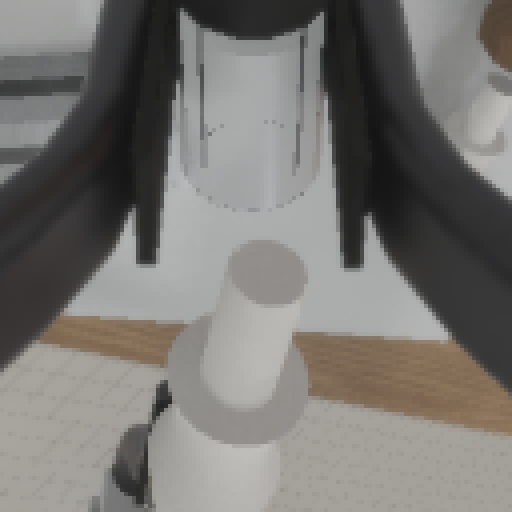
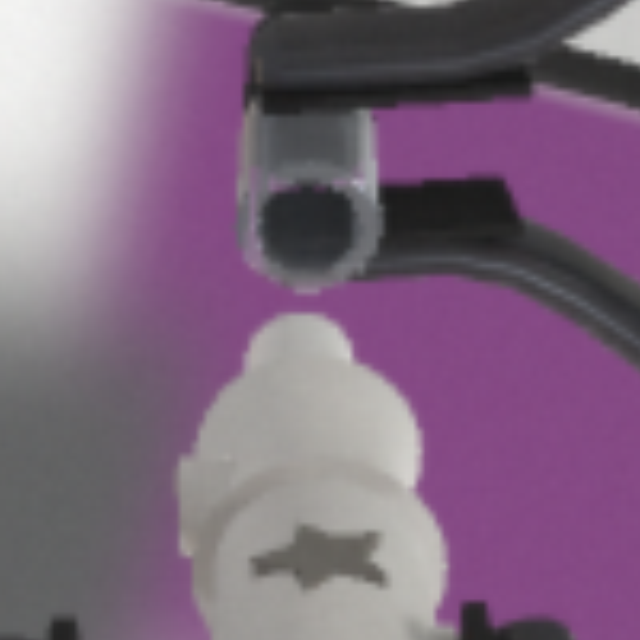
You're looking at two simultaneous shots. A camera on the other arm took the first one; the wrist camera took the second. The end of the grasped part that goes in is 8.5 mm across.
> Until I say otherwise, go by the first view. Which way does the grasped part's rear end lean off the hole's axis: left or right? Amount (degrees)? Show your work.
Tip at (268, 271)
30 mm back along its center line: (219, 437)
If it were straight, that would be at (264, 430)
The difference has a component of 44.9 px left
At about 8.51 px/mm, that's 44.9 / 8.51 = 5.3 mm
Its rear end leans asin(5.3 / 30) = 10° that way, so its tip points right
So: Left, 10 degrees
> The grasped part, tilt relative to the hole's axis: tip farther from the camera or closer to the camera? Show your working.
Tip at (268, 271)
30 mm back along its center line: (219, 437)
If it were straight, that would be at (264, 430)
The difference has a component of 11.5 px closer to the camera
At about 8.49 px/mm, that's 11.5 / 8.49 = 1.4 mm
Its rear end leans asin(1.4 / 30) = 3° that way, so its tip points farther from the camera
So: Farther
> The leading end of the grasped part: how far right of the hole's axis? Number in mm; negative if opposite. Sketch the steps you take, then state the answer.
Tip at (268, 271), hole at (250, 156)
Gap along the axis ≈ 17.9 mm
Pushed straight in, it lands at (271, 151)
Its miss has a component of 21.1 px right
Scale that way ≈ 10.84 px/mm
Offset = 21.1 / 10.84 = 1.9 mm
So: 1.9
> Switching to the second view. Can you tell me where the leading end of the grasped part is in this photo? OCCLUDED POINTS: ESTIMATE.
(299, 360)
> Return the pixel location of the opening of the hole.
(307, 230)
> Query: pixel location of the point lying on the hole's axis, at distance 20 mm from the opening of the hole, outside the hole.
(307, 354)
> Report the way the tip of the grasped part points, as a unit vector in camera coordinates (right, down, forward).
[-0.01, -0.48, 0.88]
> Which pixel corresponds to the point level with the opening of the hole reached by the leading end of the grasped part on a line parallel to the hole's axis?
(300, 249)
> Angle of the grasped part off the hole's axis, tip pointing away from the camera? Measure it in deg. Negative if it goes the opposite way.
10
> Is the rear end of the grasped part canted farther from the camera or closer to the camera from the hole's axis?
Closer
